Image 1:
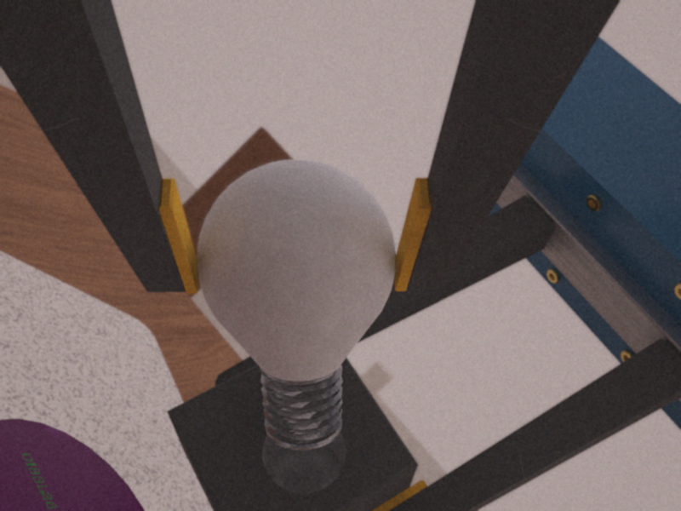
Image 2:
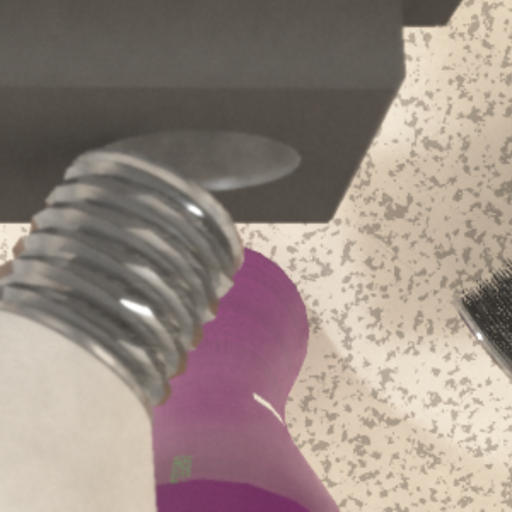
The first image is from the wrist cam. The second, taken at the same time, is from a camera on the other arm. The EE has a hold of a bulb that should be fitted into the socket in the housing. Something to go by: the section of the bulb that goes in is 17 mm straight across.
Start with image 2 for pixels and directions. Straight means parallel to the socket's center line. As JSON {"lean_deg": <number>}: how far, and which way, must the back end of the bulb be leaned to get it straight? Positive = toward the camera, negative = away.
{"lean_deg": -17.1}
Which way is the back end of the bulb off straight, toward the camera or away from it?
Toward the camera, by 17.1°.
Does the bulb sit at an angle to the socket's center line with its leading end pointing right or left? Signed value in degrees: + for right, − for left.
+28.2
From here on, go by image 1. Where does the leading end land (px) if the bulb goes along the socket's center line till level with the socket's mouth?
(303, 435)
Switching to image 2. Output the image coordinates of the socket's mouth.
(195, 162)
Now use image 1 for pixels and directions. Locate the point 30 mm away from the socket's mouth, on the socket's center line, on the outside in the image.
(303, 394)
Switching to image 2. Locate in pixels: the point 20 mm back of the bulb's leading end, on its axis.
(33, 412)
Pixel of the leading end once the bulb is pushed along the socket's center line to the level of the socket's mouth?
(159, 156)
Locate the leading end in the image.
(159, 211)
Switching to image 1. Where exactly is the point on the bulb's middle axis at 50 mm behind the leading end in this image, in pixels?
(294, 204)
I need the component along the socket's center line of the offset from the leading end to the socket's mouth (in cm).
0.47 cm
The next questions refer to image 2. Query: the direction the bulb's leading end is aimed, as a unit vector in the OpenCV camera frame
[0.46, -0.68, 0.58]
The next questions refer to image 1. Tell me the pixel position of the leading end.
(303, 427)
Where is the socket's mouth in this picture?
(304, 451)
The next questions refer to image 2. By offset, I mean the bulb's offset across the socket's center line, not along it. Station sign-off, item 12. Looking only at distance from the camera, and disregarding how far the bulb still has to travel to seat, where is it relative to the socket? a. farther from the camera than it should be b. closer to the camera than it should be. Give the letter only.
b
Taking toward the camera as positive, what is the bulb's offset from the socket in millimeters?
1.8 mm
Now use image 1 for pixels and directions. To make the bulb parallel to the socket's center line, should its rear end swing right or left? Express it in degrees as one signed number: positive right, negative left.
+0.9
